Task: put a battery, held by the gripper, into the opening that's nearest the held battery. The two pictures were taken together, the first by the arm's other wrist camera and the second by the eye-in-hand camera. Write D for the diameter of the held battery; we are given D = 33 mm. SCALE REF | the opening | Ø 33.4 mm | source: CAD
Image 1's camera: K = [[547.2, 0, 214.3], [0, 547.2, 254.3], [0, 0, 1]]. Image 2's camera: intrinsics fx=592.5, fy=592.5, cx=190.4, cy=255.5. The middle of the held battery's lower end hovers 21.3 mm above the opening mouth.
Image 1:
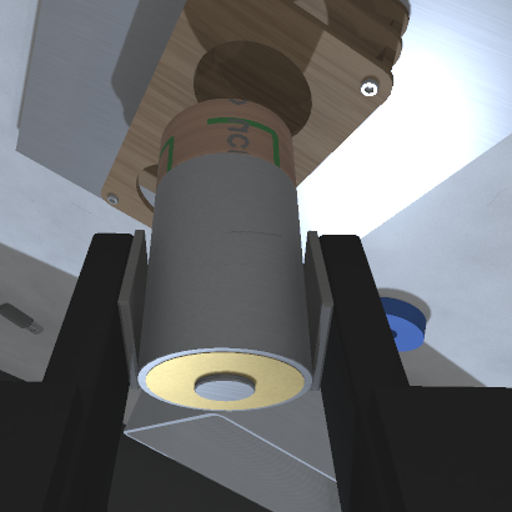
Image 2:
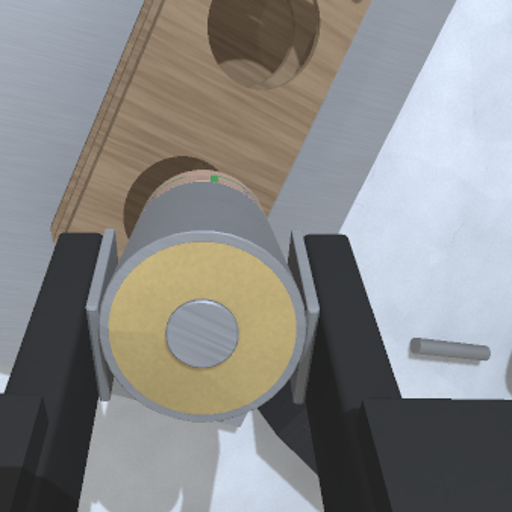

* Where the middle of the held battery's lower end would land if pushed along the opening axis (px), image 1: (251,96)

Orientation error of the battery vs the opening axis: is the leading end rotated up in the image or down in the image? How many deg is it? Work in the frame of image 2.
Down, 1 degree

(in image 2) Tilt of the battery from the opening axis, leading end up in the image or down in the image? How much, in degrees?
Down, 1 degree
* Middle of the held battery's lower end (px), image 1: (226,149)
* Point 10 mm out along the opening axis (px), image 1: (240,120)

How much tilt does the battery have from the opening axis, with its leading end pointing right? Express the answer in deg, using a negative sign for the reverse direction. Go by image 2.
18

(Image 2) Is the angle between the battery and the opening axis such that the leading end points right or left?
Right
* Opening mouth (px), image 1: (251,96)
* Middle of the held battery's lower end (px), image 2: (202,233)
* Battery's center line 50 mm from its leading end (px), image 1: (225,331)
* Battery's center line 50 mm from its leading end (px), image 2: (202,306)
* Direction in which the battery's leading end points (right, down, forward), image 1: [0.02, -0.83, 0.56]
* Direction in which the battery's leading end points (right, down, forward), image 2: [0.02, -0.29, 0.96]
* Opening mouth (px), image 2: (180,213)
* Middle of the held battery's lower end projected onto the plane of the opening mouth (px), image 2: (180,213)

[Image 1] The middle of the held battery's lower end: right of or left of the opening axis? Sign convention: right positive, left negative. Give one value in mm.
0.0
